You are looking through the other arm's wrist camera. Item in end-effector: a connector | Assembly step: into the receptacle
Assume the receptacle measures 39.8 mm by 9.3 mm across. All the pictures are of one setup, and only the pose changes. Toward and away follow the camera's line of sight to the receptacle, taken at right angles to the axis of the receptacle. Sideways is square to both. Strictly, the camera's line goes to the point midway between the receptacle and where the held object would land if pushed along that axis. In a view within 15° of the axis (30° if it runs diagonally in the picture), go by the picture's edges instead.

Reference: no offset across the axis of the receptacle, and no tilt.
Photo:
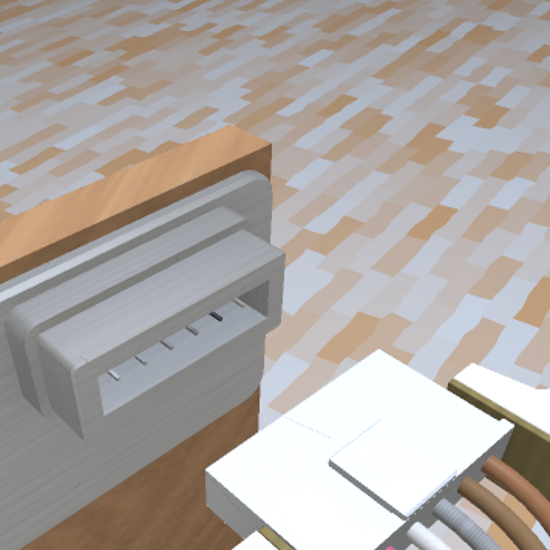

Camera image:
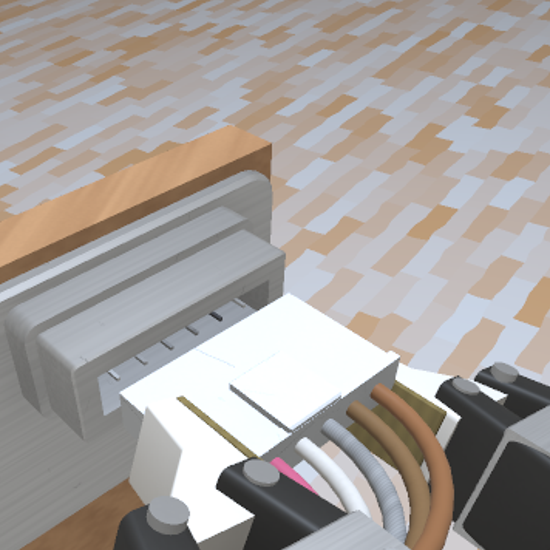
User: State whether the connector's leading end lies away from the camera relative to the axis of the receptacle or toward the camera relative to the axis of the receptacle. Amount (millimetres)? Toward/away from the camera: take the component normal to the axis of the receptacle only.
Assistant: Toward, 0.2 mm
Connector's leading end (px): [208, 356]

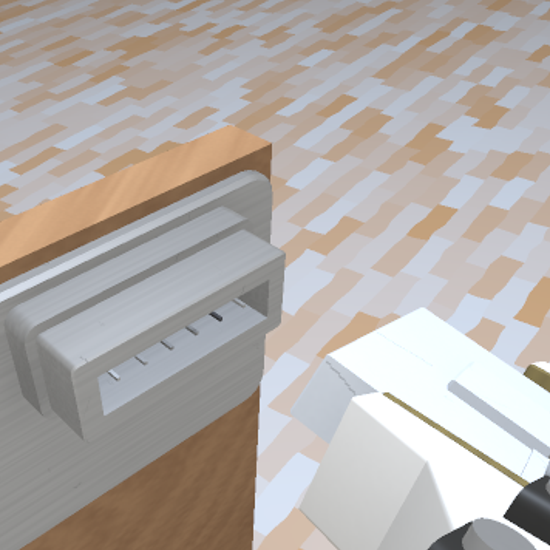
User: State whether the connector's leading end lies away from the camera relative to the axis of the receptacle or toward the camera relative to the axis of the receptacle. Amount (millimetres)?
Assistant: Toward, 15.8 mm
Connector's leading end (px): [364, 351]

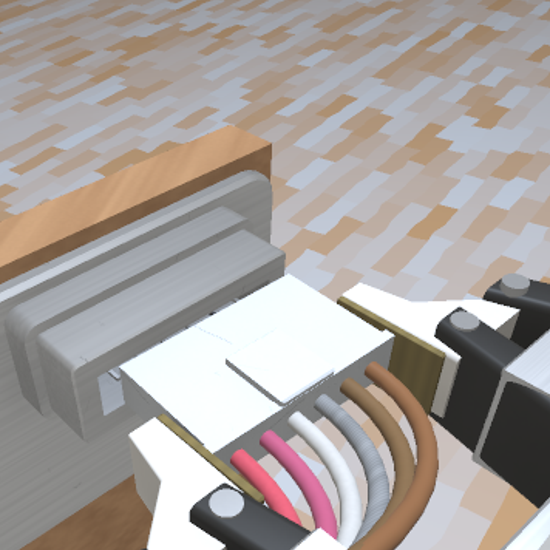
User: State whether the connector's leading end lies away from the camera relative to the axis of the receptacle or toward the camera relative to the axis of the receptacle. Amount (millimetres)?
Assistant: Away, 1.5 mm
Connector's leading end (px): [208, 334]

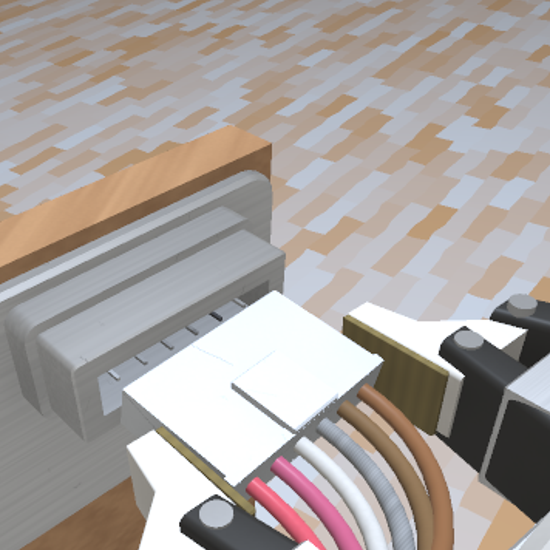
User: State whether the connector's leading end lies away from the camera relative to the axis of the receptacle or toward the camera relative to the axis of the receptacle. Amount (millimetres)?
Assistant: Away, 0.3 mm
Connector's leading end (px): [200, 351]

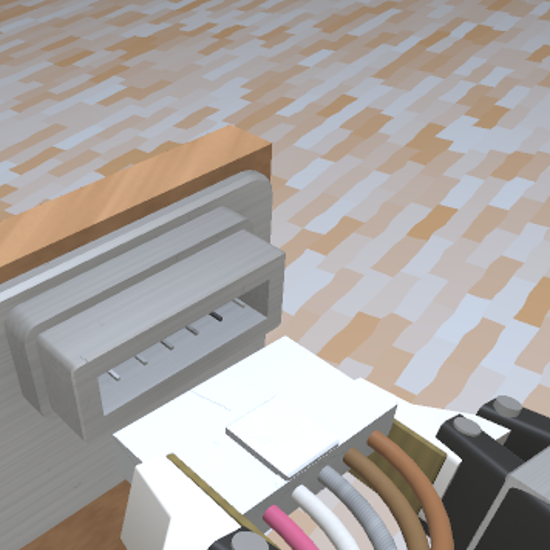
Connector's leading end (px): [203, 398]
